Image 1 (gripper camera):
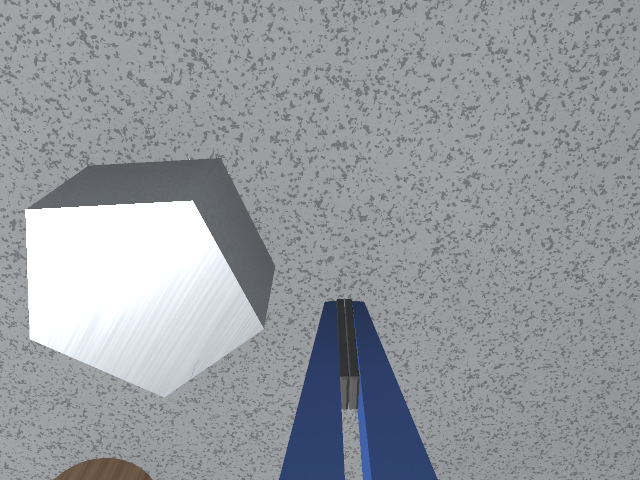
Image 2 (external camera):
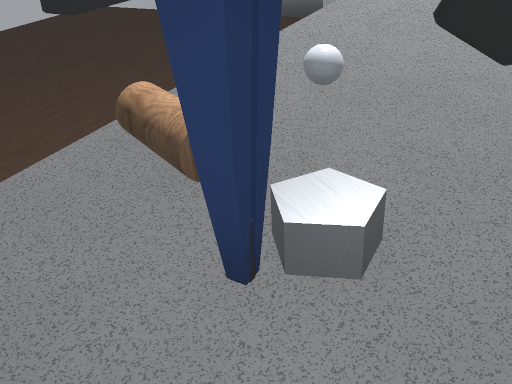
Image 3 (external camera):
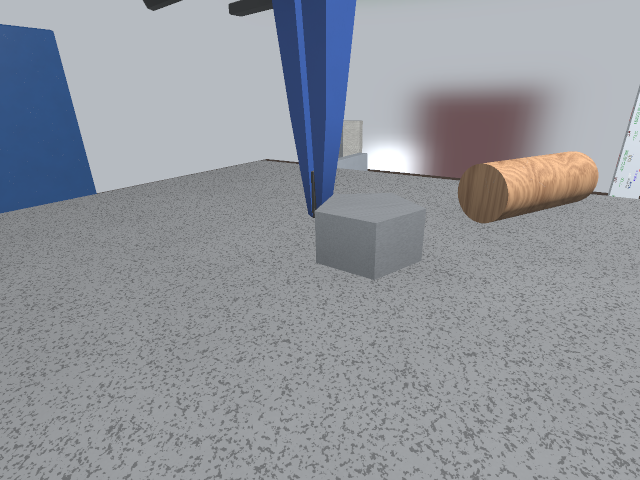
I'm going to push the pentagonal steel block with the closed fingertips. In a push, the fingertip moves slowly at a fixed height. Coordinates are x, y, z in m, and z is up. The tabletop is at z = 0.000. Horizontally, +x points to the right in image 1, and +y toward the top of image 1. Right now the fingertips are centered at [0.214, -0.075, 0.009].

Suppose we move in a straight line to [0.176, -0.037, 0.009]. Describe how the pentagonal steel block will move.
It slides, and turns counterclockwise by about 45° (seen from above).

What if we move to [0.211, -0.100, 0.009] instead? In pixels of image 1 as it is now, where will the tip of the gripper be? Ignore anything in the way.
[333, 379]
